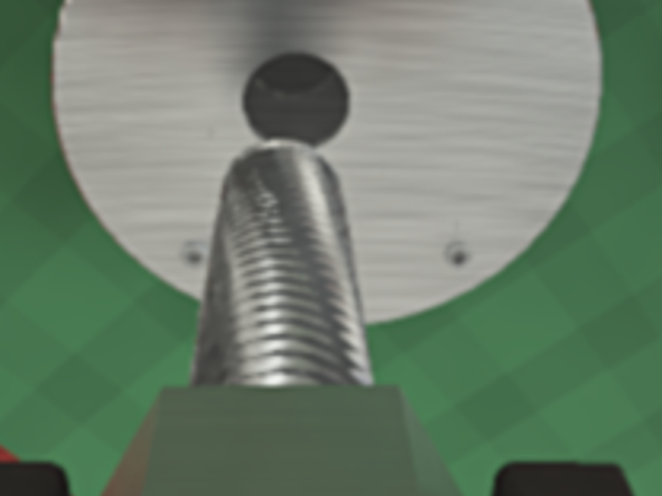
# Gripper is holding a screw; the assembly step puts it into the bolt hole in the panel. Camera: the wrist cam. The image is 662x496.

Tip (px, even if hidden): [281, 195]
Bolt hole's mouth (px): [296, 102]
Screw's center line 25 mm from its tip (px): [281, 276]
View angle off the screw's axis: 20°
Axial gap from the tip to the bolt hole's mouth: 25.6 mm
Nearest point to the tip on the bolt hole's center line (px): [301, 168]
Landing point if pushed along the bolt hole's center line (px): [279, 125]
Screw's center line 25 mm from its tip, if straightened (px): [283, 294]
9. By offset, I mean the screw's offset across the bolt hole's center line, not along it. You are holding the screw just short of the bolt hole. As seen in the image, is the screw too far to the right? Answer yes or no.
No
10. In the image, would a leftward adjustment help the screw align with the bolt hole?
No
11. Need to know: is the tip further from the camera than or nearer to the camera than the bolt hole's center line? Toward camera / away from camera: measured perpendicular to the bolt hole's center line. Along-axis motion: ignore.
Further
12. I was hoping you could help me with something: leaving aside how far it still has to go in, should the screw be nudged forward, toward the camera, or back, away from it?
forward
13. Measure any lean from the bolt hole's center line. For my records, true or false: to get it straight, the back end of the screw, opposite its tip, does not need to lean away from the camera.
False
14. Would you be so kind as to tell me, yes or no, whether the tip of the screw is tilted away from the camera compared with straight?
Yes
